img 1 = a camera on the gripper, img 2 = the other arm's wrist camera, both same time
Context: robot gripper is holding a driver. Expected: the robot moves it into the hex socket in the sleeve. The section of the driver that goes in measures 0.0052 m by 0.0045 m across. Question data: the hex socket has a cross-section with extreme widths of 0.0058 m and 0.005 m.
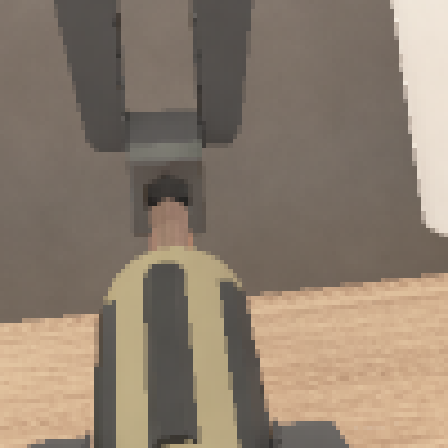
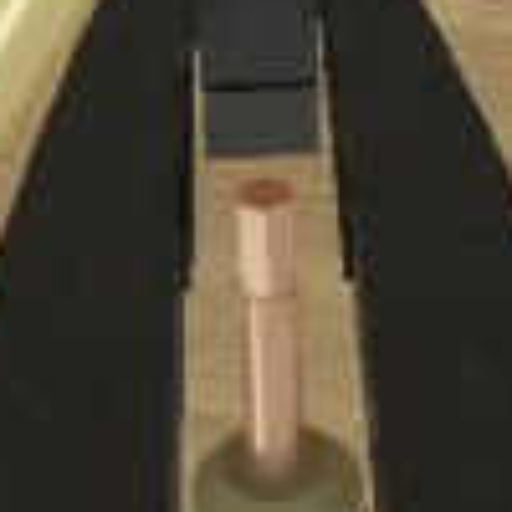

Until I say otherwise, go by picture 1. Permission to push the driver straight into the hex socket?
Yes. It's lined up and straight, so push it straight in.
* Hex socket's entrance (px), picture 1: (167, 198)
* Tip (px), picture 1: (169, 217)
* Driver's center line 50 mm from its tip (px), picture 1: (179, 366)
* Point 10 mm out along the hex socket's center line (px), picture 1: (169, 222)
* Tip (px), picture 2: (264, 192)
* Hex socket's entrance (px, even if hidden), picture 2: (261, 120)
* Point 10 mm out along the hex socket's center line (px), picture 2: (265, 213)
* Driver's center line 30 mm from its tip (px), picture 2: (275, 446)
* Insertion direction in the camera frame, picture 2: [0.01, -0.85, -0.52]
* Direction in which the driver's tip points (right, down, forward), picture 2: [0.01, -0.85, -0.52]
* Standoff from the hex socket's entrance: 7.7 mm
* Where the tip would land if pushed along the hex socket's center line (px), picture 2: (261, 120)
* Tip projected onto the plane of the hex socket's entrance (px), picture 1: (167, 198)
